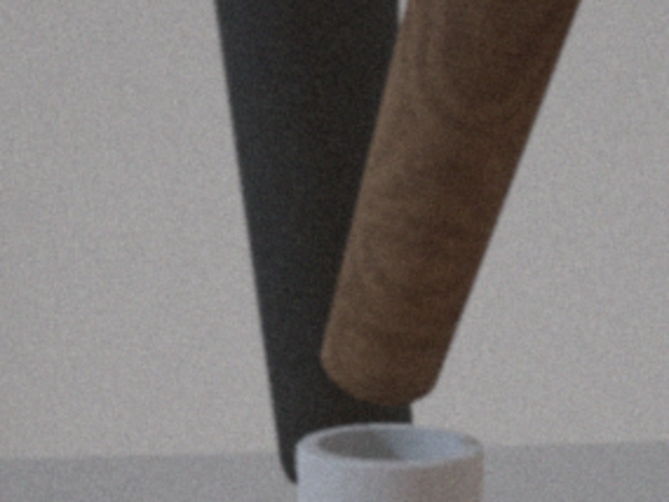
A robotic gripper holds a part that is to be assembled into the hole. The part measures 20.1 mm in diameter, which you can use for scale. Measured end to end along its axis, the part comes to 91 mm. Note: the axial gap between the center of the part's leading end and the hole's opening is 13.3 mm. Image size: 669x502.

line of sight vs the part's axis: 49.2°
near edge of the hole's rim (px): [390, 460]
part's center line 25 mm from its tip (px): [418, 239]
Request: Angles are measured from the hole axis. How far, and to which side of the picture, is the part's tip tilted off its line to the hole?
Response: 13.0° to the left
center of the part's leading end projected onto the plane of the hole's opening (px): [380, 439]
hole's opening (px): [390, 442]
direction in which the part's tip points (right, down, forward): [-0.22, 0.72, 0.66]
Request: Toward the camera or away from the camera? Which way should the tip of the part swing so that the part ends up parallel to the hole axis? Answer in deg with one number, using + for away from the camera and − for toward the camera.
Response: -34.6
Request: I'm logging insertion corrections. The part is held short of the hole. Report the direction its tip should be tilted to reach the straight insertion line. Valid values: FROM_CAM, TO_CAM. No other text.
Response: TO_CAM
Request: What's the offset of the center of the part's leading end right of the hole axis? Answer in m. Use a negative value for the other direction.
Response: -0.0016
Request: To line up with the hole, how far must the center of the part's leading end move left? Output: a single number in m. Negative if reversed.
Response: -0.0016
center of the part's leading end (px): [380, 362]
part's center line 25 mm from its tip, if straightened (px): [381, 209]
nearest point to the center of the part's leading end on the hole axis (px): [390, 363]
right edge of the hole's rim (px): [464, 443]
